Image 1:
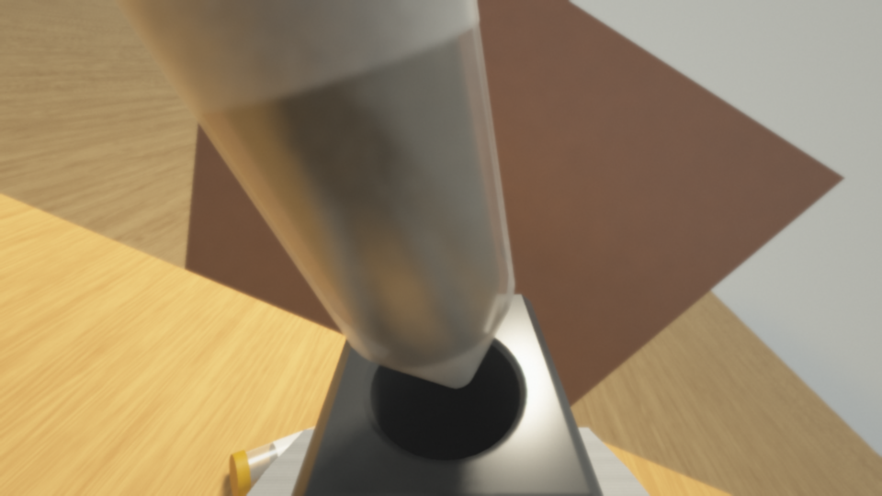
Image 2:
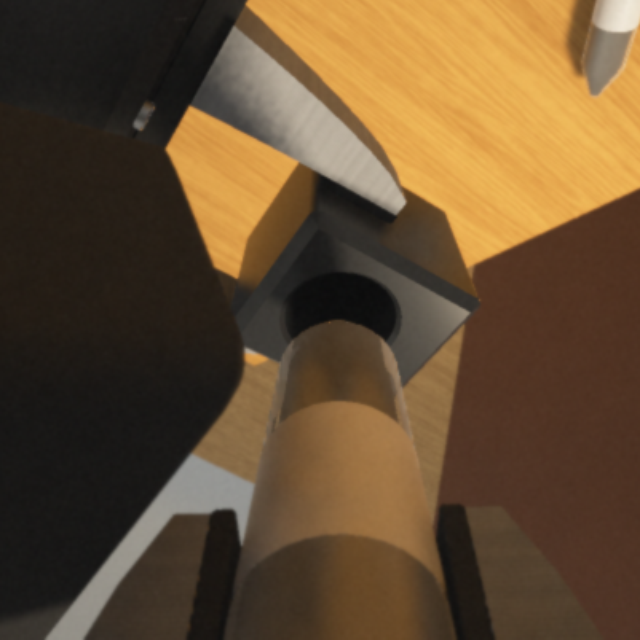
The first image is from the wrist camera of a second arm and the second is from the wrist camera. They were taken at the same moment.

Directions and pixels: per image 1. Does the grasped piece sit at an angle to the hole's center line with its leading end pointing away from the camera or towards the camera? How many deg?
away, 10 degrees
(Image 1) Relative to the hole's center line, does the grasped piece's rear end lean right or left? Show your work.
Leading end at (457, 371)
30 mm back along its center line: (389, 192)
If it were straight, that would be at (460, 164)
The difference has a component of 67.9 px left
At about 10.58 px/mm, that's 67.9 / 10.58 = 6.4 mm
Its rear end leans asin(6.4 / 30) = 12° that way, so its leading end points right
=> left
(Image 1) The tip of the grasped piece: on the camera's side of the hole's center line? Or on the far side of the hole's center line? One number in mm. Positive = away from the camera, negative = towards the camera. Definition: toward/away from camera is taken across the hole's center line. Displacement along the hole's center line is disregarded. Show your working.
Image 1: leading end at (457, 371), hole at (445, 378)
Image 2: leading end at (337, 331), hole at (340, 321)
Let g be the gap along the axis, d the offset away from image 1's camera, and s the offset to the right in image 1
s ≈ 1.8 mm
In image 1 it looks 0.9 mm out along the axis: 0.63 g + 0.78 d - 0.02 s = 0.9
In image 2 it looks -0.6 mm across the axis (right is positive): 0.8 d - 0.59 s = -0.6
Solving: g = 0.8 mm, d = 0.6 mm
=> 0.6
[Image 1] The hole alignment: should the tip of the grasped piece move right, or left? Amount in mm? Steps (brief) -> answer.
Leading end at (457, 371), hole at (445, 378)
Gap along the axis ≈ 0.8 mm
Pushed straight in, it lands at (457, 375)
Its miss has a component of 12.1 px right
Scale that way ≈ 6.91 px/mm
Offset = 12.1 / 6.91 = 1.8 mm
=> left, 1.8 mm
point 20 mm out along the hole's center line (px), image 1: (443, 260)
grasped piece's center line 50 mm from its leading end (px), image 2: (339, 531)
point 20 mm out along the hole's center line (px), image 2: (343, 401)
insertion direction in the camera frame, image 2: [-0.02, -0.47, 0.88]
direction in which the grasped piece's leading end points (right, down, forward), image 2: [0.00, -0.22, 0.98]
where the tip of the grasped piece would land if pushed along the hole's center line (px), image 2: (337, 328)
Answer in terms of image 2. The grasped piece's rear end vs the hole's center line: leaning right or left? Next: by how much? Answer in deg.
0 degrees
